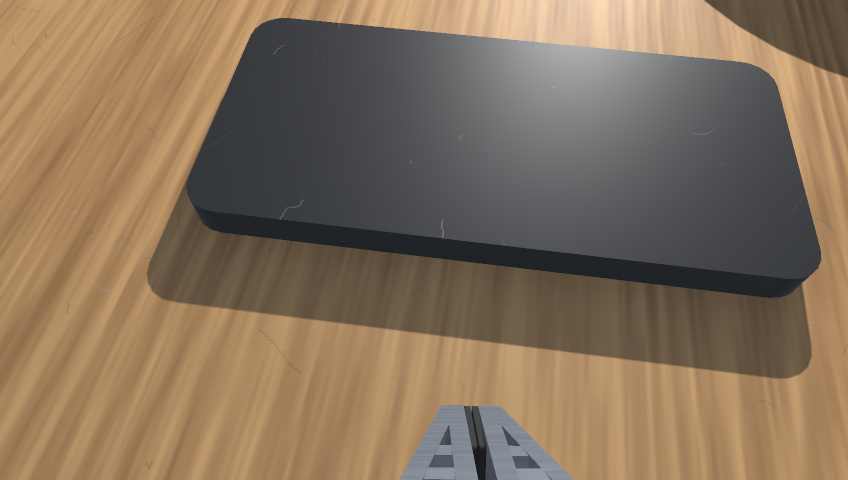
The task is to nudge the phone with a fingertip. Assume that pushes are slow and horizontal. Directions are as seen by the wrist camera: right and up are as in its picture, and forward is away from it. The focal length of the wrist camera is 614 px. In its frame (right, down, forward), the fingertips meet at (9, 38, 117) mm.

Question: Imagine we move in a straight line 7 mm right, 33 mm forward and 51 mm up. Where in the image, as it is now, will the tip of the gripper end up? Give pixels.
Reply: (489, 187)

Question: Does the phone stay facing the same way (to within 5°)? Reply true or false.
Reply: true

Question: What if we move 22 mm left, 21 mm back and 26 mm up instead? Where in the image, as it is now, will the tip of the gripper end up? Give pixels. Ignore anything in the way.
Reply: (337, 315)
